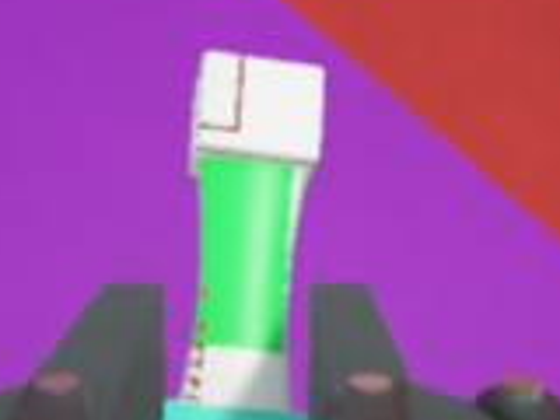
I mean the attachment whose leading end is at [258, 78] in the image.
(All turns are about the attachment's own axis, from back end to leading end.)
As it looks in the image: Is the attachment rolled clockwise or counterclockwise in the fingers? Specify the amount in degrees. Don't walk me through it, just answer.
clockwise, 11 degrees
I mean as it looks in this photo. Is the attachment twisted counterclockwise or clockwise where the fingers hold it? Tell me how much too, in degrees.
clockwise, 11 degrees
